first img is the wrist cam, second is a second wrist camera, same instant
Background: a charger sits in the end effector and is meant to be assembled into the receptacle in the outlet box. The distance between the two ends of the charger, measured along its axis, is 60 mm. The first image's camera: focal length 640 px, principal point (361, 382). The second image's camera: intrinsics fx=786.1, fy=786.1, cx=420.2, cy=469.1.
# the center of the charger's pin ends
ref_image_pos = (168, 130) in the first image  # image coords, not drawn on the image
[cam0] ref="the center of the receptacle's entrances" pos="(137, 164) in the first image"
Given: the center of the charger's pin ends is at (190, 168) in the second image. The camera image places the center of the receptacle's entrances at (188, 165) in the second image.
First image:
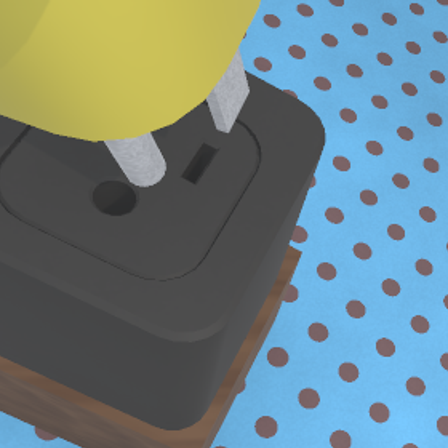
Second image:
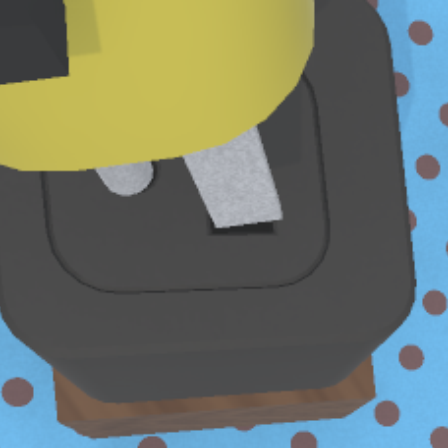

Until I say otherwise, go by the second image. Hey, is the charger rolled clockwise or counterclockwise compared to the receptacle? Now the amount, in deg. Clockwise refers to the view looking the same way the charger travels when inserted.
counterclockwise, 1°

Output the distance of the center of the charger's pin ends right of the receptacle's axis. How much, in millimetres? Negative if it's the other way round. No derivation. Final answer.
+0.2

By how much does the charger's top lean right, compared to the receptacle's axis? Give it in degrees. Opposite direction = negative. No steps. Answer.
-13

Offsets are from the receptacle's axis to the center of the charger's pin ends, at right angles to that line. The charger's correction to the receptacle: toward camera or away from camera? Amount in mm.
Away from camera, 4.1 mm.

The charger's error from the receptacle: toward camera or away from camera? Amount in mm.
Toward camera, 4.1 mm.

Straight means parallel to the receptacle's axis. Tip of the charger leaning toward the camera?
Yes

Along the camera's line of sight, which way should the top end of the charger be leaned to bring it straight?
Toward the camera

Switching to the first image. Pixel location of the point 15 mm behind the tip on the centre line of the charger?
(123, 34)

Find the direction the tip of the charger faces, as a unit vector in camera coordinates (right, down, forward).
[0.00, 0.24, 0.97]

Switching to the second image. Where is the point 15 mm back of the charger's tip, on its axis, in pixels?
(136, 52)

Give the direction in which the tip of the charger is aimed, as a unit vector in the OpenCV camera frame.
[0.00, 0.24, 0.97]

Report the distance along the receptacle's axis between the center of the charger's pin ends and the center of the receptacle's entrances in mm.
9.2 mm

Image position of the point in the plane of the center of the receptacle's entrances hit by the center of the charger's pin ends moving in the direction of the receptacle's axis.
(193, 203)

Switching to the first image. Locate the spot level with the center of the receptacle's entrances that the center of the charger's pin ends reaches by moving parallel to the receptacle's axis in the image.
(166, 178)

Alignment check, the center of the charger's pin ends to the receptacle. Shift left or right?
left
